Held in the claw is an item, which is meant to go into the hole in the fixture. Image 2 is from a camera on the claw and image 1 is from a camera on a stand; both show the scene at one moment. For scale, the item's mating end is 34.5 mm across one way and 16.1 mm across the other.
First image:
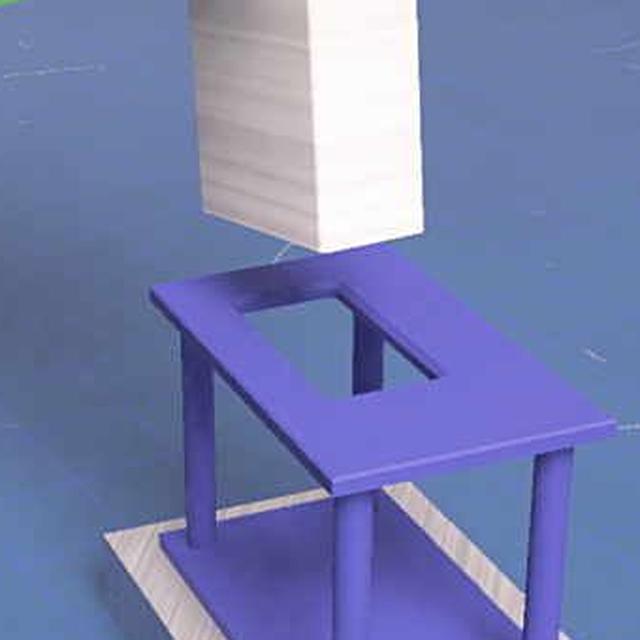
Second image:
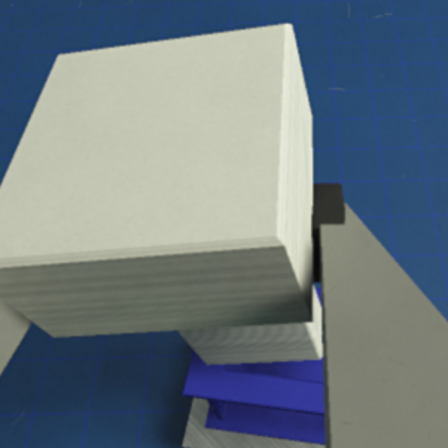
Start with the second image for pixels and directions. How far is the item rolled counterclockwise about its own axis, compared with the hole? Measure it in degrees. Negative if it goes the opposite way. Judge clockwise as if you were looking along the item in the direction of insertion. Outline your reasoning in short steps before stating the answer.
Across its tip, its midline runs from (207, 337) to (321, 331)
Matched to the hole, that would run from (208, 330) to (321, 338)
So it's rolled about 7° counterclockwise
Final answer: +7

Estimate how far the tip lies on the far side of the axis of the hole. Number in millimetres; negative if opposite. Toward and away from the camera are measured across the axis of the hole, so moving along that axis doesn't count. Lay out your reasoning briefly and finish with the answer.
The second image: tip at (263, 334), hole at (281, 348)
The first image: tip at (307, 219), hole at (332, 335)
Let g be the gap along the axis, d the offset away from the second image's camera, and s the offset to the right in the second image
s ≈ -4.6 mm
In the second image it looks 4.6 mm out along the axis: 0.32 g + 0.95 d + 0.04 s = 4.6
In the first image it looks 16.3 mm out along the axis: 0.9 g + 0.29 d - 0.31 s = 16.3
Solving: g = 16.7 mm, d = -0.6 mm
Final answer: -0.6

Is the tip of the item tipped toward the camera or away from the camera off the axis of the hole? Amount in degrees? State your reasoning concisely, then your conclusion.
Tip at (263, 334)
50 mm back along its center line: (215, 249)
If it were straight, that would be at (247, 254)
The difference has a component of 11.4 px away from the camera
At about 3.95 px/mm, that's 11.4 / 3.95 = 2.9 mm
Its top leans asin(2.9 / 50) = 3° that way, so its tip points toward the camera
Final answer: 3 deg toward
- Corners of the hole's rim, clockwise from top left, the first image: (232, 300), (334, 281), (443, 374), (331, 396)
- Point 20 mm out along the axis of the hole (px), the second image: (278, 325)
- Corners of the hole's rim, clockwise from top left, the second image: (233, 317), (338, 329), (333, 382), (222, 367)
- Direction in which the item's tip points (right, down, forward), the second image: [0.17, 0.62, 0.77]
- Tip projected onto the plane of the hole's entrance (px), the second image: (267, 353)
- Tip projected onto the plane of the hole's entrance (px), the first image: (307, 327)

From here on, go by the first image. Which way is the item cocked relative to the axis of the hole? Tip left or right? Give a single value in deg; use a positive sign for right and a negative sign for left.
+3
